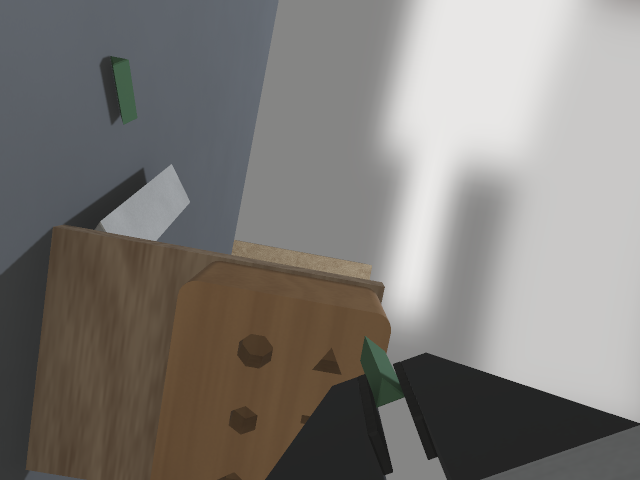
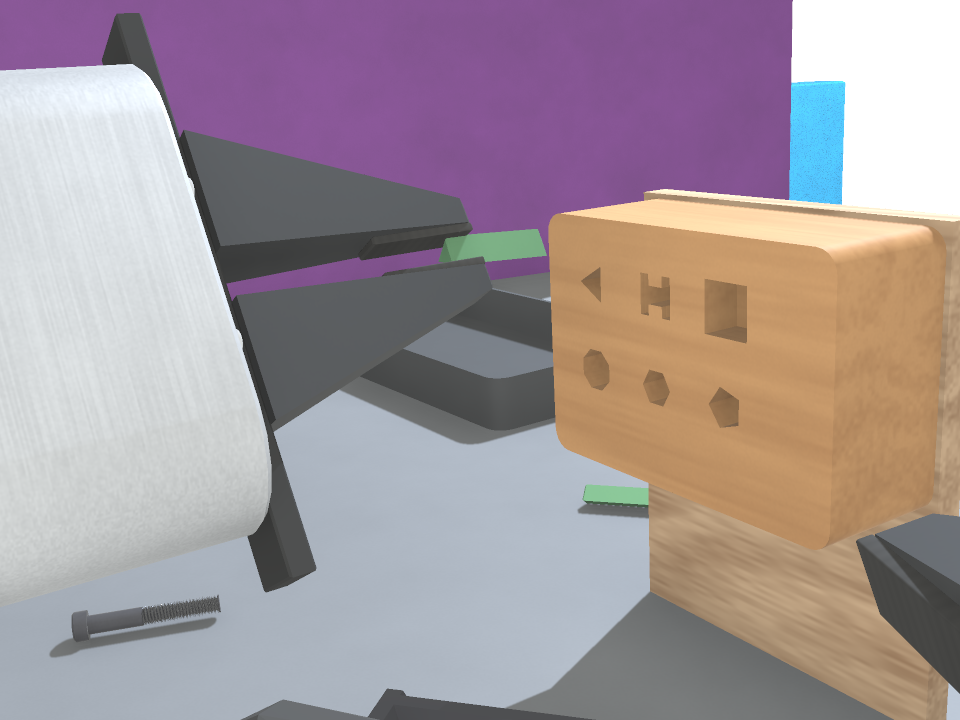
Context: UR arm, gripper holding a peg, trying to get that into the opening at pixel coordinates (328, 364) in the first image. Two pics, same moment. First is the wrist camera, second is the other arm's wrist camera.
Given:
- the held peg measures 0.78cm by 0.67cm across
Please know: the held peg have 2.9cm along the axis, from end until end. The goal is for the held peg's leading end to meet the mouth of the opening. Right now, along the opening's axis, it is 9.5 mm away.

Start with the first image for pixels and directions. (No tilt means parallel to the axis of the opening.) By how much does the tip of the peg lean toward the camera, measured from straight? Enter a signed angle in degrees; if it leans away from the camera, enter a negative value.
2°
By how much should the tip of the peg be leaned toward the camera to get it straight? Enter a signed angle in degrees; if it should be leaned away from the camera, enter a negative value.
-2°
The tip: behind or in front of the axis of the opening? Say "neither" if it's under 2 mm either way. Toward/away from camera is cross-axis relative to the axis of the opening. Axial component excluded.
In front
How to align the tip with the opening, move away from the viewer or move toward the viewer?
Away
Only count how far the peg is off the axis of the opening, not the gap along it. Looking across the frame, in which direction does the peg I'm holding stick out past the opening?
To the right.
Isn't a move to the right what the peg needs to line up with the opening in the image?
No
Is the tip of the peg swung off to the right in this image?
No.
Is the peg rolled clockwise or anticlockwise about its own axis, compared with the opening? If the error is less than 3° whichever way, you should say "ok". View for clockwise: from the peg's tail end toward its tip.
Anticlockwise
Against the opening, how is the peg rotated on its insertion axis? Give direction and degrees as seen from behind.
Anticlockwise 31°
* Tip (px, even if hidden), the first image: [369, 348]
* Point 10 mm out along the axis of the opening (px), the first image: [329, 376]
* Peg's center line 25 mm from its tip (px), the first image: [385, 386]
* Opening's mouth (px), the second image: [593, 283]
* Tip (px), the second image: [539, 245]
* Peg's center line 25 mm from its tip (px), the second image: [459, 253]
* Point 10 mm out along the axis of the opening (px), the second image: [563, 289]
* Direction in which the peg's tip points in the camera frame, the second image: [0.83, -0.13, 0.55]
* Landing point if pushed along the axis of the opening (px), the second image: [567, 240]
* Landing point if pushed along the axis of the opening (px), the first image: [366, 338]
